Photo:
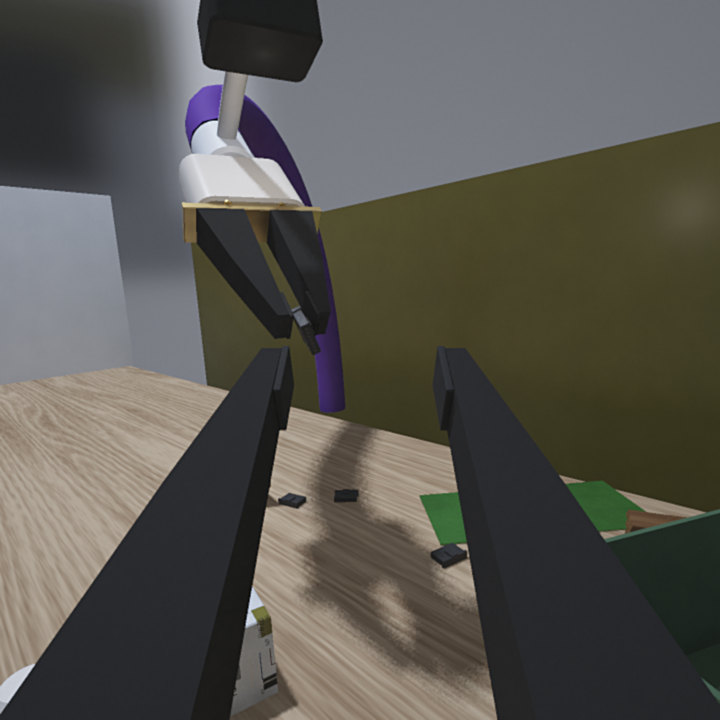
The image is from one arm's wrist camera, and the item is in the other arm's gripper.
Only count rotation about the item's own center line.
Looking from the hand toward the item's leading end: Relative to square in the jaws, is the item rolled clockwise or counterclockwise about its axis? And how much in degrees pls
Clockwise, 26°
